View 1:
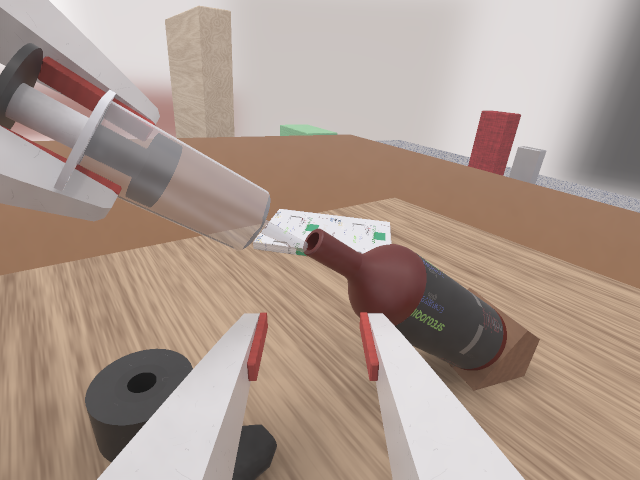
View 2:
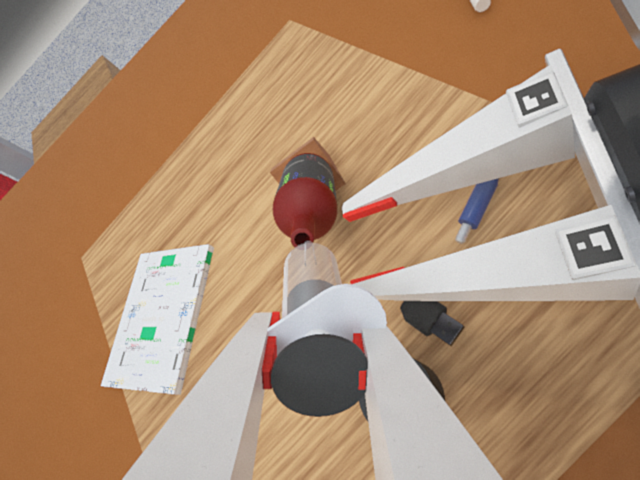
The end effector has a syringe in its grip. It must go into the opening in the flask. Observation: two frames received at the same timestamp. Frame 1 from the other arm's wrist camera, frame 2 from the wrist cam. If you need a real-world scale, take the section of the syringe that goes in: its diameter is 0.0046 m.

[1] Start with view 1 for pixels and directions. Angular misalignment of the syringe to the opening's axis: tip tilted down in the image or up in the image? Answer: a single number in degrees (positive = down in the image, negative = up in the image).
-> -2.3
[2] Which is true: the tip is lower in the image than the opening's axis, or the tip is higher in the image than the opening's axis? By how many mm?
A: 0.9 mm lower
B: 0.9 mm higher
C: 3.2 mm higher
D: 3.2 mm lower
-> D
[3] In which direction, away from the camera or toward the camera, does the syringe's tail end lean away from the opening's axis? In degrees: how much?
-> 2.4° toward
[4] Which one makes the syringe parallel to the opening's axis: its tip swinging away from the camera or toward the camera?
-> Toward
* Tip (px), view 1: (304, 247)
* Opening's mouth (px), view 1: (312, 241)
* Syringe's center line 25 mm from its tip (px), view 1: (242, 215)
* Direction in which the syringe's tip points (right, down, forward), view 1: [0.73, 0.39, 0.56]
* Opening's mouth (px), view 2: (302, 239)
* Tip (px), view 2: (308, 244)
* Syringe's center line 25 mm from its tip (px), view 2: (311, 270)
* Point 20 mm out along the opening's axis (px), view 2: (300, 259)
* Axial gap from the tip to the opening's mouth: 2.1 mm
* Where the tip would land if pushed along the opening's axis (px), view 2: (308, 242)
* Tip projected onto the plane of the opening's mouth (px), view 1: (308, 249)
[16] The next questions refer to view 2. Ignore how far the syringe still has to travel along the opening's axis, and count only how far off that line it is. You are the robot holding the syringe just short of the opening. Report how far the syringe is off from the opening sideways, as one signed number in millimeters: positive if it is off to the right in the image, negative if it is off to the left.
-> +3.0 mm
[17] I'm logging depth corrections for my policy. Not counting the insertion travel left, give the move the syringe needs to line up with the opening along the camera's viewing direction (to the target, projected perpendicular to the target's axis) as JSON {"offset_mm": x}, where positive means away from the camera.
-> {"offset_mm": -1.3}
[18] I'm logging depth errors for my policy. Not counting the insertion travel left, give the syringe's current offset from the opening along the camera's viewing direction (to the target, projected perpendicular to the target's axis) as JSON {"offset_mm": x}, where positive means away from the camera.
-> {"offset_mm": 1.3}
